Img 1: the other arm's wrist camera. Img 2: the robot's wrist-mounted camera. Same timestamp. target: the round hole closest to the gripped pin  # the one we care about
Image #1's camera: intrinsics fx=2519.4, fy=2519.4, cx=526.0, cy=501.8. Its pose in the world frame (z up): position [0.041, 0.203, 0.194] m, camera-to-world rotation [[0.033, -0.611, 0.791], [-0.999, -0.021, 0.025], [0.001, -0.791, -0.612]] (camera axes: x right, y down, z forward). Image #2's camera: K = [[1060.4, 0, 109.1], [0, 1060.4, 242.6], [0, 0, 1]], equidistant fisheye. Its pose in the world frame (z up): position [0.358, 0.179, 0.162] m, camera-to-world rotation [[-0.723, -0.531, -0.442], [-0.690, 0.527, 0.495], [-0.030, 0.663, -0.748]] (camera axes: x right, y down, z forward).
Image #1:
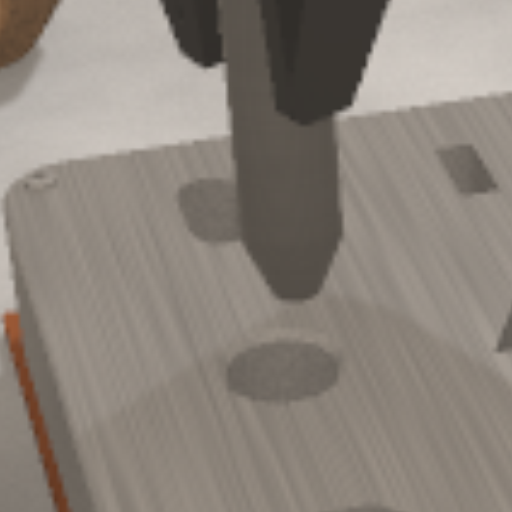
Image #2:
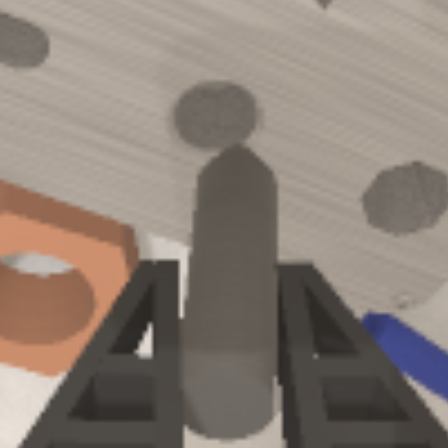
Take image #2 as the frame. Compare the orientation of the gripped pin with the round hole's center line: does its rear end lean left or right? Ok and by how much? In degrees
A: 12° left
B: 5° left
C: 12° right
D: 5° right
B
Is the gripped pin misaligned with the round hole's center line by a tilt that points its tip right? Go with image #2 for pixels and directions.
yes
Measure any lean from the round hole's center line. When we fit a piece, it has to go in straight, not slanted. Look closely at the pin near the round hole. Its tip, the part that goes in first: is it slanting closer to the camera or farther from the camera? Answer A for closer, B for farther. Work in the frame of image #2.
B
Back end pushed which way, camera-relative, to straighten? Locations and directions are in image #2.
Away from the camera.
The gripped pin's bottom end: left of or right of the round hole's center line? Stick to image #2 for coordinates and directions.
right
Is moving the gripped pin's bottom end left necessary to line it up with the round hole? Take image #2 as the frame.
yes
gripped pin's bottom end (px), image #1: (296,290)
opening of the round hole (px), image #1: (282,364)
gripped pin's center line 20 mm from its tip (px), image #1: (283,128)
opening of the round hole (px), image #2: (216,121)
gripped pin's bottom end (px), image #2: (237,159)
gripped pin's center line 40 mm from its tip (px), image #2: (228,350)
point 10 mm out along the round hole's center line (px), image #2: (219,159)
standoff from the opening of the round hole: 11.1 mm
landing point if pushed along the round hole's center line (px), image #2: (233,116)
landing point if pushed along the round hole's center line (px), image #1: (302,370)
